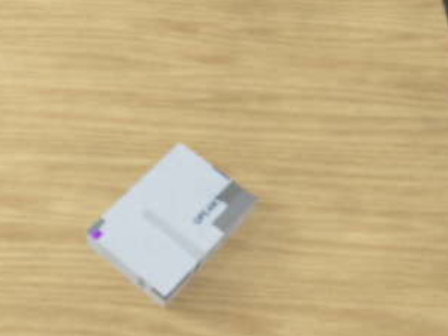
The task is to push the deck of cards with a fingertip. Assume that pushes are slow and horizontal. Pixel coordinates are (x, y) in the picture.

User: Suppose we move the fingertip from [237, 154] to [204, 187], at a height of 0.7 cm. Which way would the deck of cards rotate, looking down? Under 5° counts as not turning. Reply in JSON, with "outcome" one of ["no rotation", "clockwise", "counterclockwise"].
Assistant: {"outcome": "no rotation"}
